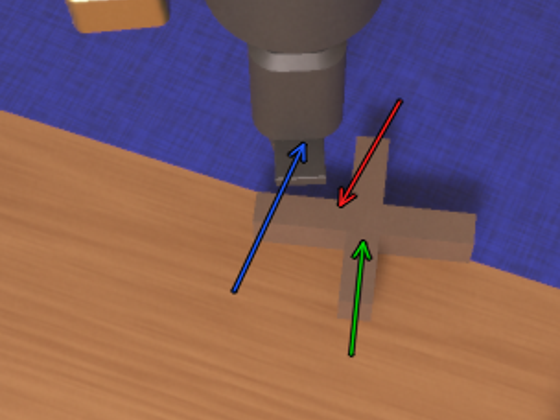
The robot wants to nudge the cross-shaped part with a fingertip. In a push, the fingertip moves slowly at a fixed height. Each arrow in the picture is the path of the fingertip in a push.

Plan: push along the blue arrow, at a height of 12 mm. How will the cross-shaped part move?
It slides, and turns clockwise by about 50° (seen from above).
